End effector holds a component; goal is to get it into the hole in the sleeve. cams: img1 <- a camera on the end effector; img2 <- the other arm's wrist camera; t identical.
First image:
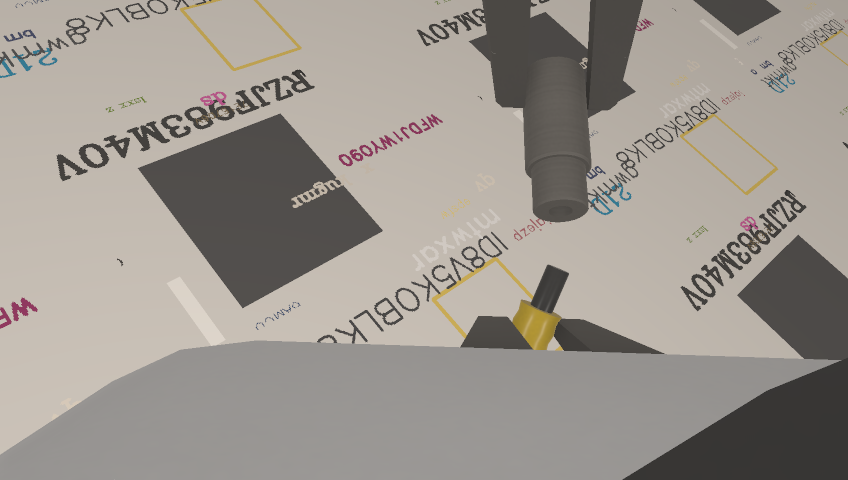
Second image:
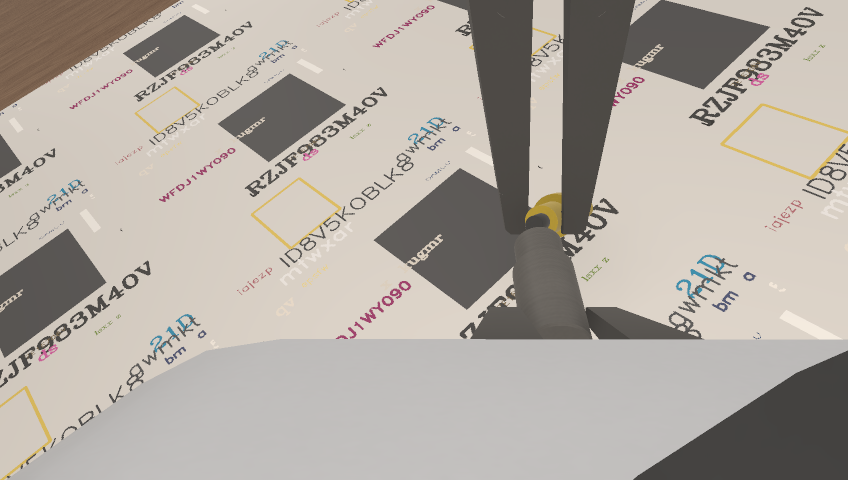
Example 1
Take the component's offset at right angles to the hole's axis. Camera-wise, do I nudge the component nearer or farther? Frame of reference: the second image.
nearer

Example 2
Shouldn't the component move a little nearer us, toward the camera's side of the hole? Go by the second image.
Yes

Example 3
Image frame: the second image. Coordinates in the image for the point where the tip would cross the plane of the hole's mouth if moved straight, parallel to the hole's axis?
[539, 253]

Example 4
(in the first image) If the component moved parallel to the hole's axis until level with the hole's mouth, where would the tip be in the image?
[555, 216]

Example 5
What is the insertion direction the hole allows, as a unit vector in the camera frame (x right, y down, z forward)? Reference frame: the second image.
[-0.02, 0.59, -0.81]

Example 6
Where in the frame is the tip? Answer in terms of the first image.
[558, 268]

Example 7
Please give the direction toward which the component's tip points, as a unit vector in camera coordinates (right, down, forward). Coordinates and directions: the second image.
[-0.37, 0.12, -0.92]

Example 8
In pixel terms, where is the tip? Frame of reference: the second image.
[533, 225]

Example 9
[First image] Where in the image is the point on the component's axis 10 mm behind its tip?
[541, 306]

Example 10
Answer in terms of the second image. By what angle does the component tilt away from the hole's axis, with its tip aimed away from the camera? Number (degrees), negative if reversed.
-33

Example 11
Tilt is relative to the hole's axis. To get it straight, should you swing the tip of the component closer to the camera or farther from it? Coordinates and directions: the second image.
farther

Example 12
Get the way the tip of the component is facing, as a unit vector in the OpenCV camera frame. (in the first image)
[0.38, -0.92, -0.09]

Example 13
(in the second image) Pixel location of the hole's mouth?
[537, 245]

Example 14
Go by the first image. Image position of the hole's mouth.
[560, 211]

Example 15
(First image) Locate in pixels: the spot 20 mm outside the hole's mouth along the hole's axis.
[565, 289]

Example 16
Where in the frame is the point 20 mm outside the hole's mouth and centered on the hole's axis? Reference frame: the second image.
[530, 206]
